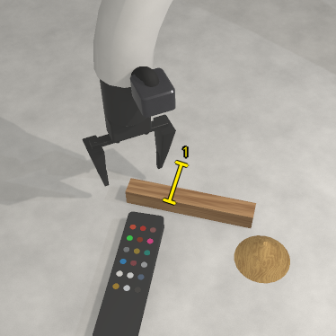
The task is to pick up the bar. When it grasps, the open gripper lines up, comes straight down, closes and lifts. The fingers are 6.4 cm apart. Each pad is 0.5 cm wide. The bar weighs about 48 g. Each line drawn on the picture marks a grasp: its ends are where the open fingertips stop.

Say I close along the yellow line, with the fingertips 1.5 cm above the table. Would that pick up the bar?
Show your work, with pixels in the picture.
Open fingertips: (169, 201) and (181, 163)
Way in: a finger hits the bar at (170, 198).
Answer: No
